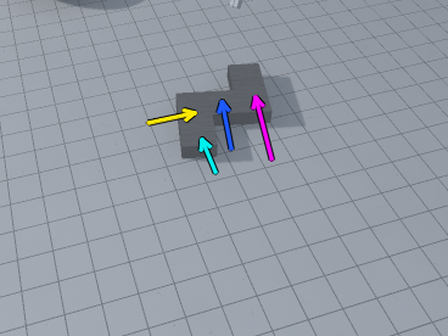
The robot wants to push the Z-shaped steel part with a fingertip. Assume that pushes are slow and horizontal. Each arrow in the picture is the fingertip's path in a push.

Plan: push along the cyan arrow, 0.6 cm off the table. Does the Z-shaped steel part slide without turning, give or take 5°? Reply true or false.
false

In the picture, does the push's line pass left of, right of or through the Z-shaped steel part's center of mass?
Left of it

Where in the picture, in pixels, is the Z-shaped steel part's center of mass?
(222, 107)

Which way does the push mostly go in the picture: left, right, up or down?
up

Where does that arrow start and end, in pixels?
From (215, 172) to (201, 139)
